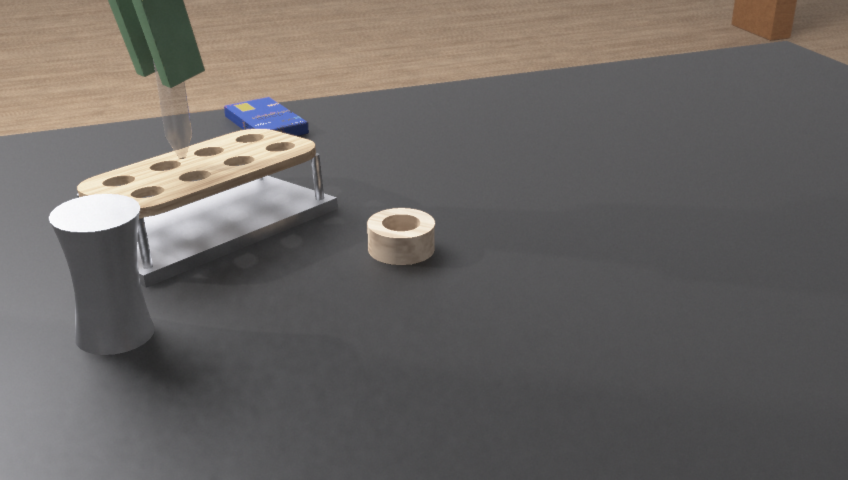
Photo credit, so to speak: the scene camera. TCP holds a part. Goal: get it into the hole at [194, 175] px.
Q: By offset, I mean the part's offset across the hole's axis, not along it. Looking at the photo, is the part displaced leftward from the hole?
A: Yes

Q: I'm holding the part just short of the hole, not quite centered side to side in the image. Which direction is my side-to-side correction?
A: Rightward.

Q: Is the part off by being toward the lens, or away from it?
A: Away from the lens, 12.8 mm.

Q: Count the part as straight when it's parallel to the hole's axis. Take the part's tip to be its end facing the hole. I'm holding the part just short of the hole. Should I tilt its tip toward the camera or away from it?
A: Away from the camera.

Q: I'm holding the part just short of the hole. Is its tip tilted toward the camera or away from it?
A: Toward the camera.
